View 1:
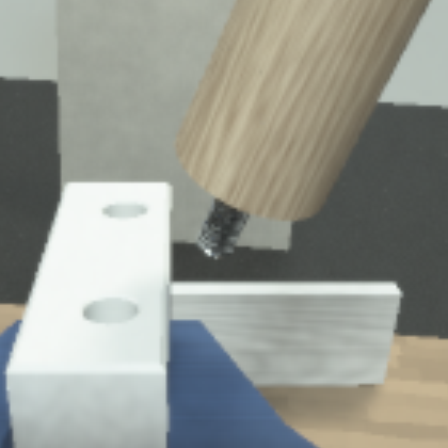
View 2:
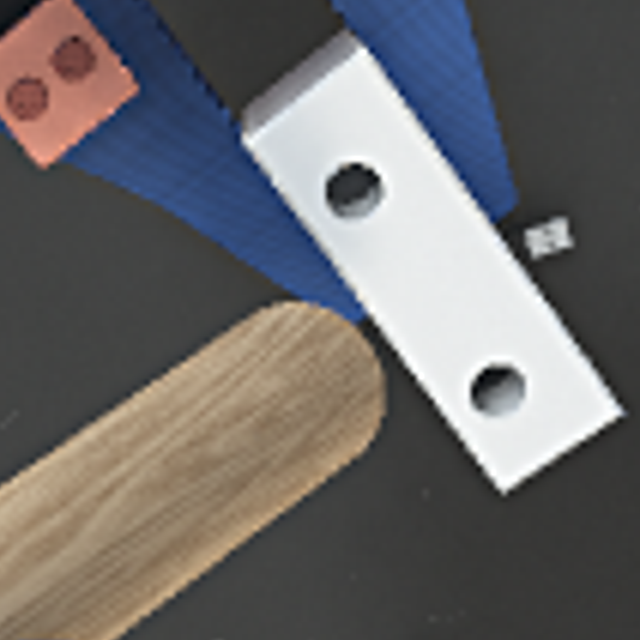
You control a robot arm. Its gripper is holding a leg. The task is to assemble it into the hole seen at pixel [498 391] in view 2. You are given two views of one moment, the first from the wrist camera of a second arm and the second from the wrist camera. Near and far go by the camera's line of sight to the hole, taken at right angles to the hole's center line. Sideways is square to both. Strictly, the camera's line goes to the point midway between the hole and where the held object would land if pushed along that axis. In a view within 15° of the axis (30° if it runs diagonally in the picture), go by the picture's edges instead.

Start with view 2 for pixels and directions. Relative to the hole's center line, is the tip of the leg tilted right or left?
right

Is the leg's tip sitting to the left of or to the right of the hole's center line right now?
left

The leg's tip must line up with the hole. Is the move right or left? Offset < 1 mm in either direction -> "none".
right

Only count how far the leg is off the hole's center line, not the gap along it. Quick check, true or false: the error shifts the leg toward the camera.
True

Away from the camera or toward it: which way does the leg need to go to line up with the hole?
away
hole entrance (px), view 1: (124, 208)
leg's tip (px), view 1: (213, 245)
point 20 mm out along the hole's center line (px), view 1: (120, 92)
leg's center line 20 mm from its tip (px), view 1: (265, 138)
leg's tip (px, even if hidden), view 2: (339, 360)
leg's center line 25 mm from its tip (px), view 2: (270, 410)
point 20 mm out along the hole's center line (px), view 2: (521, 432)
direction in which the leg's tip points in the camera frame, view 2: [0.50, -0.37, 0.78]
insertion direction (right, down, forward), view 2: [0.12, -0.38, 0.92]
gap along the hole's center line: 1 mm
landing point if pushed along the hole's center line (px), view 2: (339, 358)
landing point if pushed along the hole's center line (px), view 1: (213, 252)

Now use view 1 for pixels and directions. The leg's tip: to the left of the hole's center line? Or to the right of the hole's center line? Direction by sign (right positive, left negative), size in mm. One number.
+14
